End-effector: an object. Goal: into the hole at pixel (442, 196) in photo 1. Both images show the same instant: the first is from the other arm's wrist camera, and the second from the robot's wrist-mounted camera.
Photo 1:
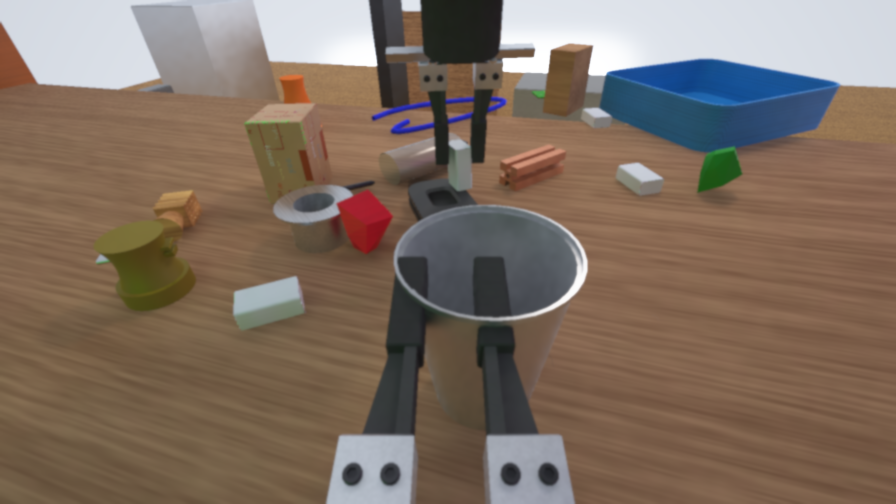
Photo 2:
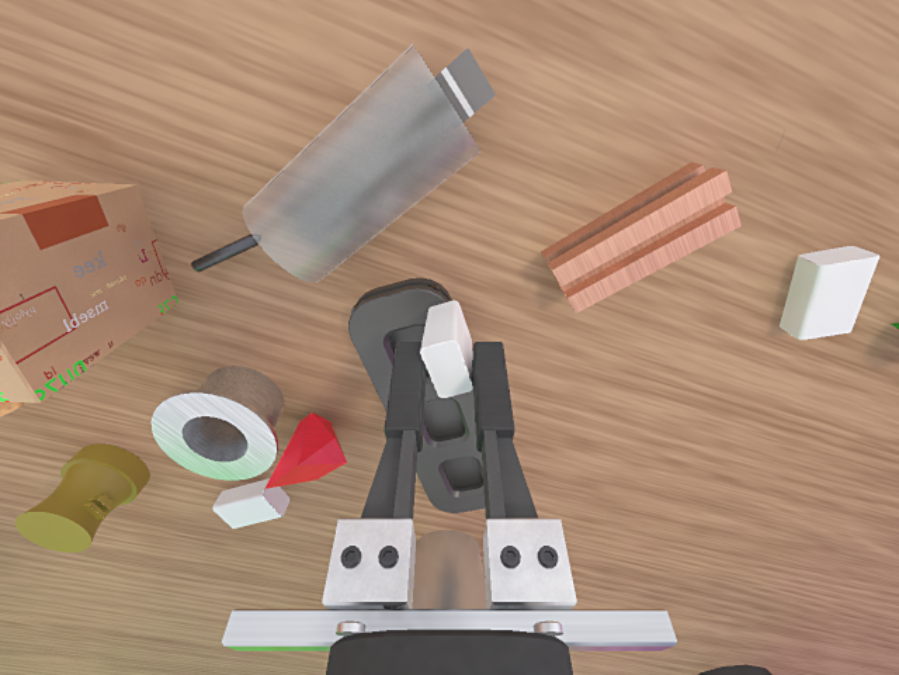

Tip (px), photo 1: (460, 185)
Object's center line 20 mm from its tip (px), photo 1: (459, 160)
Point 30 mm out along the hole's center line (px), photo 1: (441, 158)
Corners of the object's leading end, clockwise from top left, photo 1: (448, 182), (462, 179), (473, 188), (457, 191)
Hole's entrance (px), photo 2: (415, 357)
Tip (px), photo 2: (450, 326)
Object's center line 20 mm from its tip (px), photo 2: (448, 351)
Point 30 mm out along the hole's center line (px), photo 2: (409, 404)
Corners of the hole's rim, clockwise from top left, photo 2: (384, 336), (426, 325), (445, 376), (405, 385)
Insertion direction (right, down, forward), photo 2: [0.00, -0.51, 0.86]
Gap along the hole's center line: 0.8 mm
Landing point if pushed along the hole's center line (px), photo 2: (450, 325)
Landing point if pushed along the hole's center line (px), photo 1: (460, 186)
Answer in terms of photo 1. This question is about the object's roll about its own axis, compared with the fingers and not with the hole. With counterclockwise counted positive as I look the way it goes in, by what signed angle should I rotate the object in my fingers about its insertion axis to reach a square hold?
-18°
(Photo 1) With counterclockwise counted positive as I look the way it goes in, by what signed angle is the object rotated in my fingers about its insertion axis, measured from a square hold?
18°
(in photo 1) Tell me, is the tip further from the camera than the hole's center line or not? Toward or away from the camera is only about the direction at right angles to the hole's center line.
Yes
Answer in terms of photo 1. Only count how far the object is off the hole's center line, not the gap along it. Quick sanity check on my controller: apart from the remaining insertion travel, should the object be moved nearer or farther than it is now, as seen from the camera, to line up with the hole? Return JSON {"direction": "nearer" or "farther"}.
{"direction": "nearer"}
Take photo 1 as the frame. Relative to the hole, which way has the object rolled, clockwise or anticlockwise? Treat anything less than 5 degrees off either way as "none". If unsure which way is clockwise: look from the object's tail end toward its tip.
none
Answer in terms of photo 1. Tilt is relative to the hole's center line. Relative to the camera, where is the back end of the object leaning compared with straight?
Away from the camera
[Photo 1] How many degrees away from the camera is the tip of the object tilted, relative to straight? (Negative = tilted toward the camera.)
-3°
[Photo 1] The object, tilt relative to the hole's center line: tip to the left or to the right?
Right
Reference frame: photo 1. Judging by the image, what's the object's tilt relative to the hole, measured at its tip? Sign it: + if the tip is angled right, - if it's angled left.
2°
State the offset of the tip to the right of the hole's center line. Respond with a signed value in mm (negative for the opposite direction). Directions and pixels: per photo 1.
13.8
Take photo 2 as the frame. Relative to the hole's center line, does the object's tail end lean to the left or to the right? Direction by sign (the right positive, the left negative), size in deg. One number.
-2
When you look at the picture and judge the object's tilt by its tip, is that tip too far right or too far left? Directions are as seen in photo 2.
The tip is too far right.
